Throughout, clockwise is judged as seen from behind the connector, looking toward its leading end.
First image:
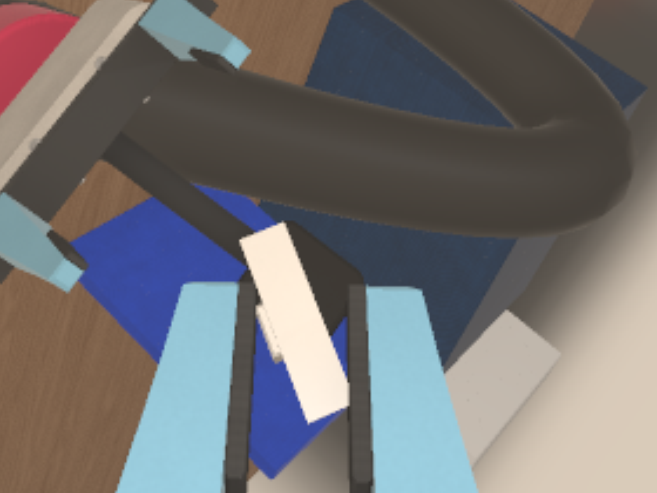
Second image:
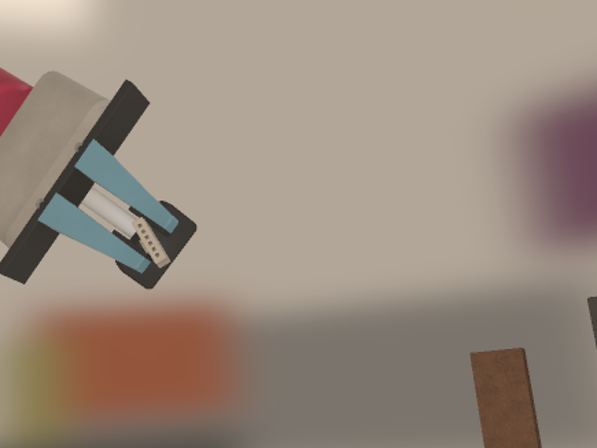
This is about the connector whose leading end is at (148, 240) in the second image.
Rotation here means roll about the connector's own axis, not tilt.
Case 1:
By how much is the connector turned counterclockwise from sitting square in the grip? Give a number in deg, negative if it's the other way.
23
